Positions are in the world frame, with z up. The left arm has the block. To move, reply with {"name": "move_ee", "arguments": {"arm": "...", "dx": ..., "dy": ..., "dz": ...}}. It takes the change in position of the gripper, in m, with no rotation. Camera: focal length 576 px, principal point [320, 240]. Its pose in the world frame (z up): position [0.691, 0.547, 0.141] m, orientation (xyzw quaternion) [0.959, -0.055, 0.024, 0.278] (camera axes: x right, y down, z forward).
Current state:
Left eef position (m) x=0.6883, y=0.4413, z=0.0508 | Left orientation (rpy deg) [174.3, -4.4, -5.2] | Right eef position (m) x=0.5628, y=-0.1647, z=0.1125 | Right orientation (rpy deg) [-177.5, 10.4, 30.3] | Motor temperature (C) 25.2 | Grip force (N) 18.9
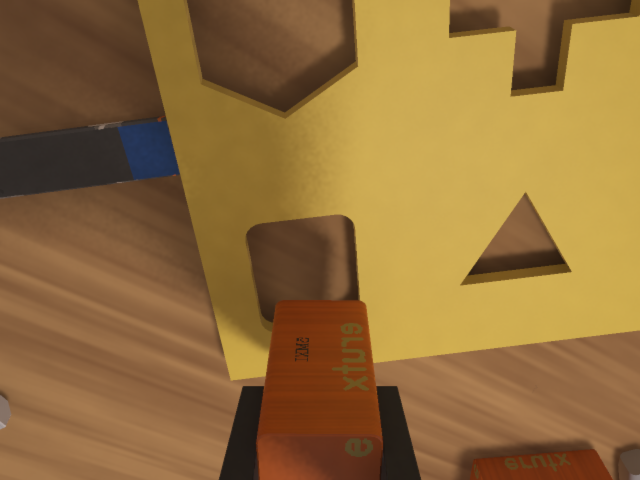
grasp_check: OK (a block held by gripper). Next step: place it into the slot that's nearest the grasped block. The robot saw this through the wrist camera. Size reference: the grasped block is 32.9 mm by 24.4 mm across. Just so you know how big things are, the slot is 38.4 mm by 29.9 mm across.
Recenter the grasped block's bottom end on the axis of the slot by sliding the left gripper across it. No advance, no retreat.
{"name": "move_ee", "arguments": {"arm": "left", "dx": -0.0018, "dy": 0.0157, "dz": 0.0000}}
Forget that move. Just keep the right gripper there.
{"name": "move_ee", "arguments": {"arm": "right", "dx": 0.0000, "dy": 0.0000, "dz": 0.0000}}
